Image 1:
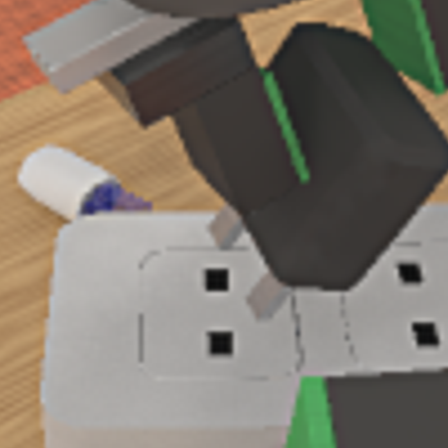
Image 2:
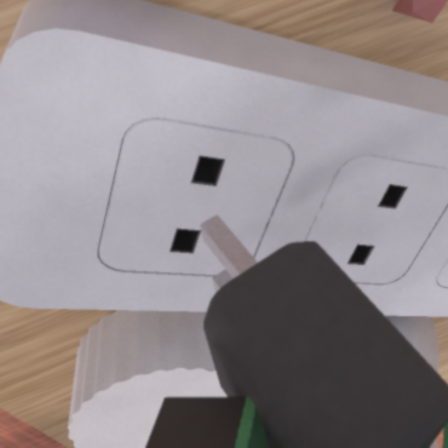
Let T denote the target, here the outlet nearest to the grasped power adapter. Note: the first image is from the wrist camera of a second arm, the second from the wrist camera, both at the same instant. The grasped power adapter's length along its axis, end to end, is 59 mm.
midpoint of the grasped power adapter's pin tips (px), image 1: (236, 274)
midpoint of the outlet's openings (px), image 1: (218, 310)
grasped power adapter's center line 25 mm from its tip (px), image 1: (294, 198)
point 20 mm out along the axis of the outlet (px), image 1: (220, 247)
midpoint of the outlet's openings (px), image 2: (196, 207)
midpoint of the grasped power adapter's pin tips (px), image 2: (215, 254)
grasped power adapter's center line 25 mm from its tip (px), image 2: (283, 339)
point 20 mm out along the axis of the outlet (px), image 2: (201, 272)
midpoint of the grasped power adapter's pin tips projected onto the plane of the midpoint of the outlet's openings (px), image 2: (211, 214)
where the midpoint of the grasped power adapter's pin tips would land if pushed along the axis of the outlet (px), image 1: (234, 315)
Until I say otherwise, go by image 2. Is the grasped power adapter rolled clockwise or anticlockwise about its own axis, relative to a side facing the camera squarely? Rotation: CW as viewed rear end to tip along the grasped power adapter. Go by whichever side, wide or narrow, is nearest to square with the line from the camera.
clockwise
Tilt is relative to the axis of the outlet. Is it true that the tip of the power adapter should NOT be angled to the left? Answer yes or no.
yes
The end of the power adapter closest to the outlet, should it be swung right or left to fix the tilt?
It should be swung right.
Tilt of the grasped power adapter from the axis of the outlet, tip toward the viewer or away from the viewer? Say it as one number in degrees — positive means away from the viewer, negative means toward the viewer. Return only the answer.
-10
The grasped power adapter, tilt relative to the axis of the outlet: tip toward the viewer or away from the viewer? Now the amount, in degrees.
10° toward
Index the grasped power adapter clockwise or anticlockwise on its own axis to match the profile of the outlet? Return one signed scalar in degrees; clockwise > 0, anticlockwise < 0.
+24
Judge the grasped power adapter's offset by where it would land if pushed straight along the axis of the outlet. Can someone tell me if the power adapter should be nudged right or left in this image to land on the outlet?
It should be nudged left.
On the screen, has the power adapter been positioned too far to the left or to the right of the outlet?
It has been positioned too far to the right.
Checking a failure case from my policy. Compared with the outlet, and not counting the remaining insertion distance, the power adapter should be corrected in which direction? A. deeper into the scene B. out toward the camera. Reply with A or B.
B
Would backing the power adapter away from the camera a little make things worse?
Yes
